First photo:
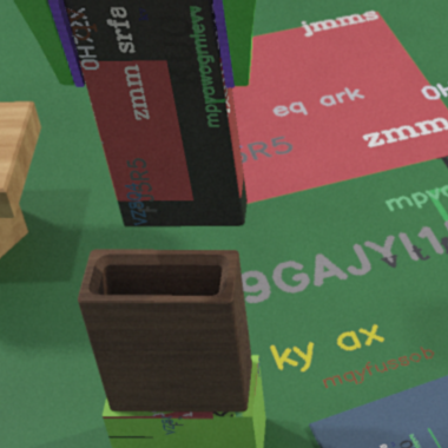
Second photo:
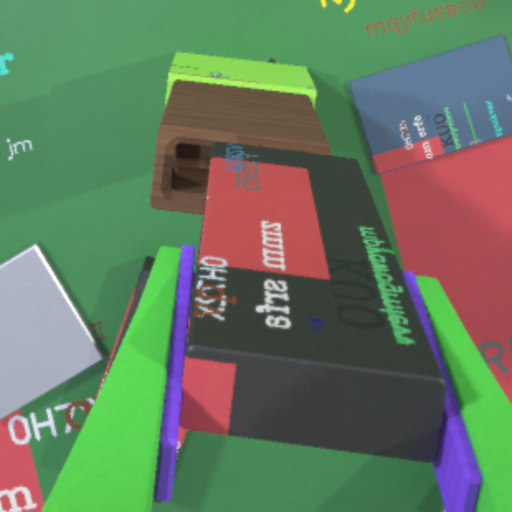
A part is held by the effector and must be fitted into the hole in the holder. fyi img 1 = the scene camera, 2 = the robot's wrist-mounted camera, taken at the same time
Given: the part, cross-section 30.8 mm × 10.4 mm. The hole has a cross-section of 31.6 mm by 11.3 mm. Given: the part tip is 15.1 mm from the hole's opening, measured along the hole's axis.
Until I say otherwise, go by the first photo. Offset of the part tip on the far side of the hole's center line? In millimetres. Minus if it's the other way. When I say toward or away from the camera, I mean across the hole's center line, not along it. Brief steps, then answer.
The first photo: leading end at (186, 212), hole at (159, 274)
The second photo: leading end at (282, 173), hole at (240, 177)
Let g be the gap along the axis, d the offset away from the first photo's camera, and s the offset to the right in the first photo
s ≈ 9.5 mm
In the first photo it looks 14.1 mm out along the axis: 0.72 g + 0.7 d - 0.02 s = 14.1
In the second photo it looks -0.5 mm out along the axis: 0.34 g - 0.93 d - 0.1 s = -0.5
Solving: g = 15.0 mm, d = 5.0 mm
Final answer: 5.0
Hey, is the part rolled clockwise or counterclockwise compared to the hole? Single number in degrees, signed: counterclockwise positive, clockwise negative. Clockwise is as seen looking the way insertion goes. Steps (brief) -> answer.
Across its leading end, its midline runs from (126, 213) to (246, 212)
Matched to the hole, that would run from (126, 213) to (246, 212)
So it's rolled about 0°
Final answer: 0
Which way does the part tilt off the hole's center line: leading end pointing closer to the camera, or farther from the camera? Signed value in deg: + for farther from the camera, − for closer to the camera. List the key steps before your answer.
If it were straight, the part would be seen about 49° from end-on
It's seen about 47° from end-on
Its rear end leans 49 - 47 = 2° closer to the camera, so its leading end points farther from the camera
Final answer: 2
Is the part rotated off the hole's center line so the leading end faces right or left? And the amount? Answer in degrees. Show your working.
Leading end at (186, 212)
50 mm back along its center line: (152, 48)
If it were straight, that would be at (157, 43)
The difference has a component of 5.8 px left
At about 4.61 px/mm, that's 5.8 / 4.61 = 1.3 mm
Its rear end leans asin(1.3 / 50) = 1° that way, so its leading end points right
Final answer: Right, 1°
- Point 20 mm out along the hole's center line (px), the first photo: (148, 217)
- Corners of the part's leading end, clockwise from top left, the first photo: (129, 199), (247, 198), (244, 226), (123, 227)
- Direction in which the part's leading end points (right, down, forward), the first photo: [0.03, 0.67, 0.75]
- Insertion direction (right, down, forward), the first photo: [0.01, 0.70, 0.72]
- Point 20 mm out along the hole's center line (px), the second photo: (241, 212)
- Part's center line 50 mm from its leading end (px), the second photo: (299, 309)
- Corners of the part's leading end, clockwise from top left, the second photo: (212, 140), (359, 158), (353, 207), (206, 188)
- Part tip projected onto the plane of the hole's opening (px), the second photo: (278, 150)
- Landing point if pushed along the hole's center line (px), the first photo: (193, 255)
